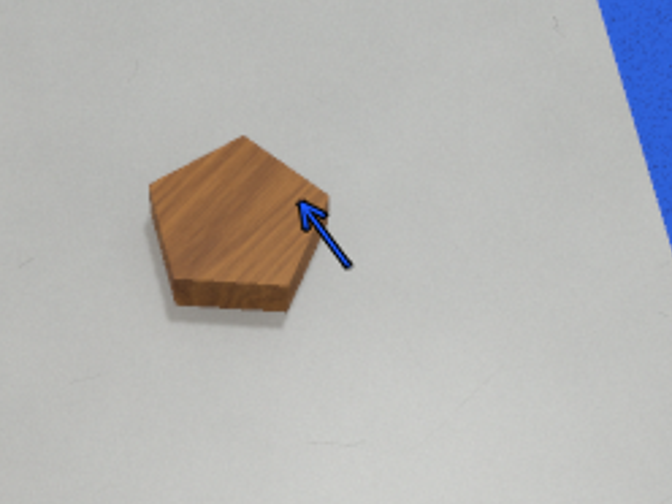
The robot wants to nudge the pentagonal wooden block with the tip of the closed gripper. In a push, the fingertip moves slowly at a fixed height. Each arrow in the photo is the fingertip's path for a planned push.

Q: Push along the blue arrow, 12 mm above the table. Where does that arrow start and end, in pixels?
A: From (347, 265) to (302, 204)

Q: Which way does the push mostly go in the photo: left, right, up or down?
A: up

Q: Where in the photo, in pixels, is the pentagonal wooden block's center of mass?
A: (236, 229)

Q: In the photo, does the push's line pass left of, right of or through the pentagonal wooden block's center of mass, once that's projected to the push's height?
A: Right of it

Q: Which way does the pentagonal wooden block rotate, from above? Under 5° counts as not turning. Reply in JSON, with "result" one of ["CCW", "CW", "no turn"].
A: {"result": "CCW"}
